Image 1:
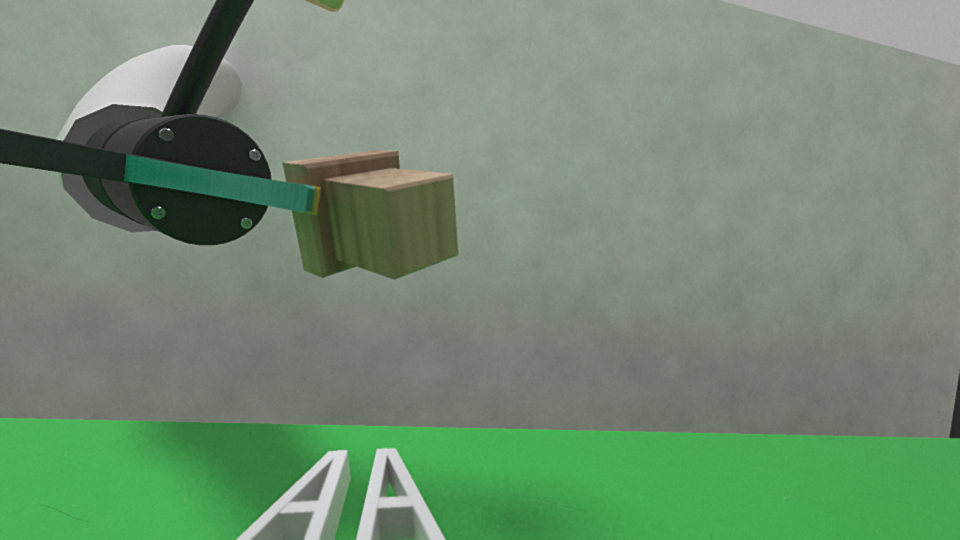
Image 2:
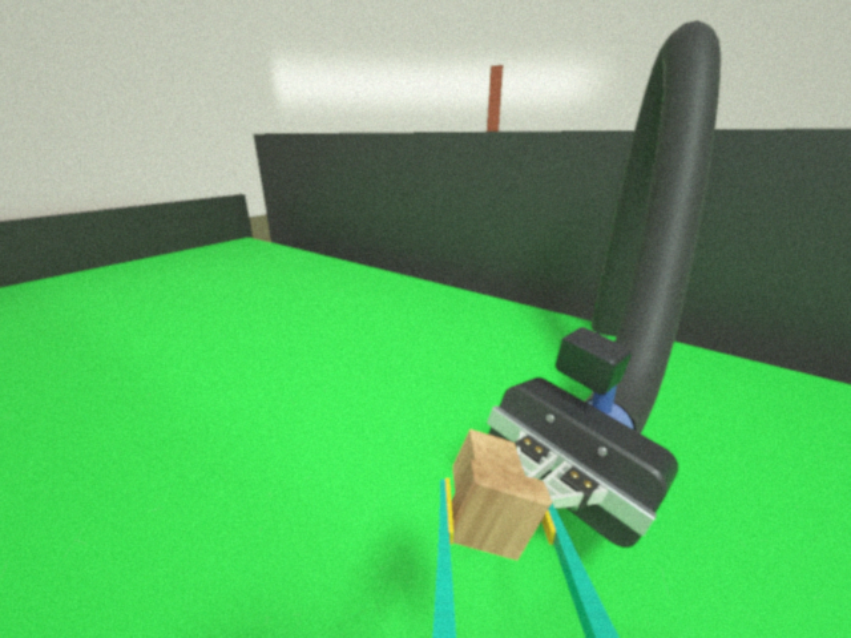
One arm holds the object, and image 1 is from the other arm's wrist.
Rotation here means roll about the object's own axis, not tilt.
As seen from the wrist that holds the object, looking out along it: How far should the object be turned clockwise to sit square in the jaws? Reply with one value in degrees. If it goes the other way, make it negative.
-20
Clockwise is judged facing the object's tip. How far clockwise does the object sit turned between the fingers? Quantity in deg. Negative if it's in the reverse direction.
-20
